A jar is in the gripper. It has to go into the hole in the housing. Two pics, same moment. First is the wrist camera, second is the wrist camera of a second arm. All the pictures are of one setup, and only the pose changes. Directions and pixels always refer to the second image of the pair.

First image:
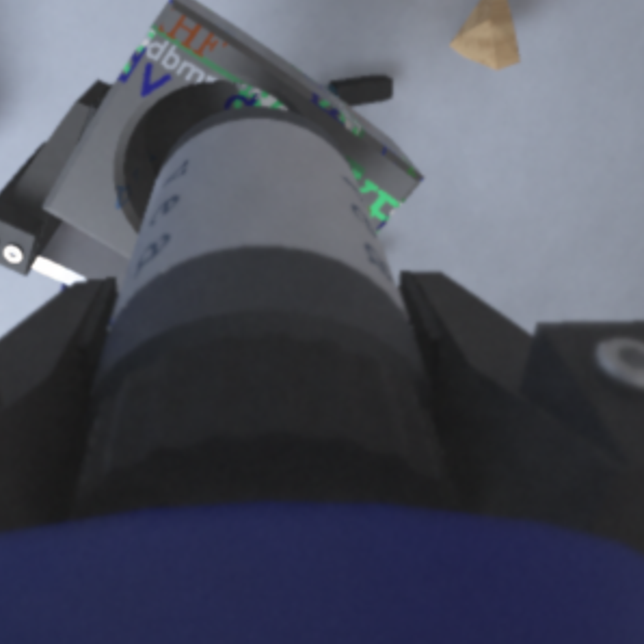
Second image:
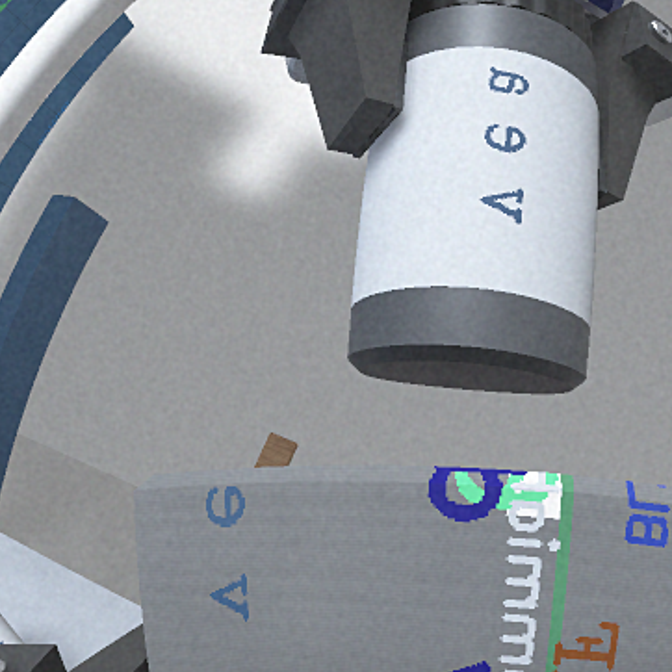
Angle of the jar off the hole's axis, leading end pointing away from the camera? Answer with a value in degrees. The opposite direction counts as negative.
4
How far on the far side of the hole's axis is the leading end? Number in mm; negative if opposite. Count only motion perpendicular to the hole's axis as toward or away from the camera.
4.7
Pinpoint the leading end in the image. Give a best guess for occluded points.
(465, 378)
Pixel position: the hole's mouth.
(416, 471)

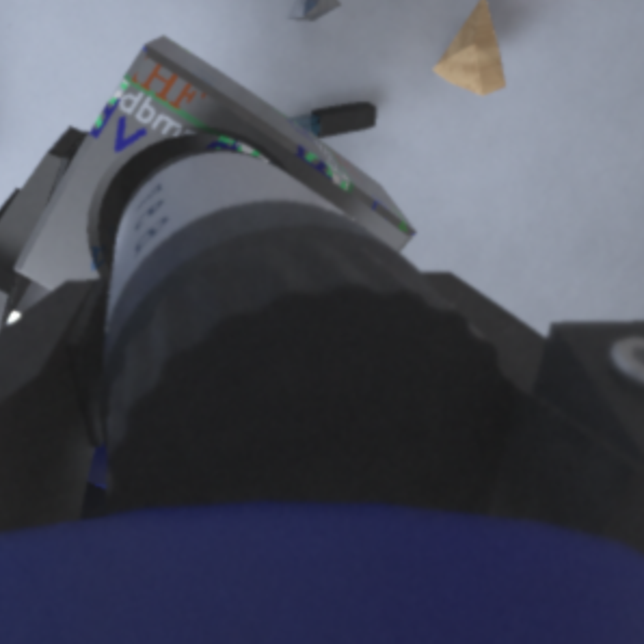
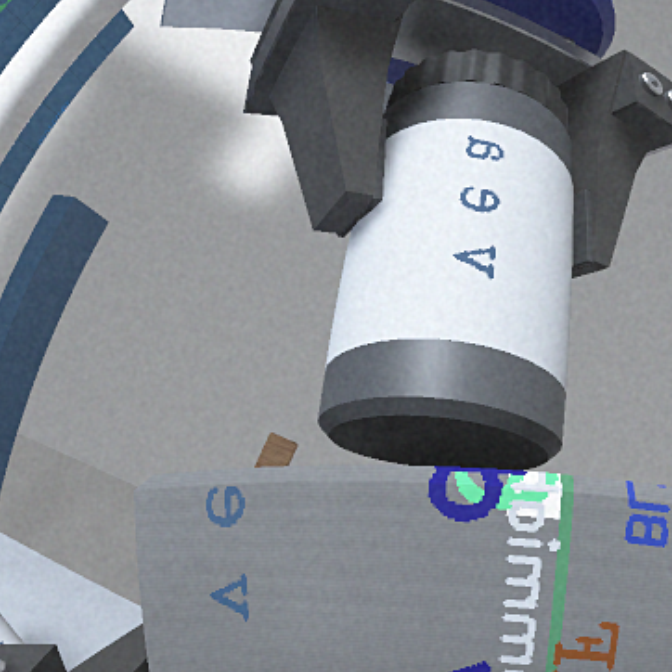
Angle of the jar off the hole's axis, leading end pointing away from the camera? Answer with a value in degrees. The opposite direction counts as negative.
-10
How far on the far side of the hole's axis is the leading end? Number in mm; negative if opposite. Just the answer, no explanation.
1.8
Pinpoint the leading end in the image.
(438, 448)
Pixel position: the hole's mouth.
(416, 471)
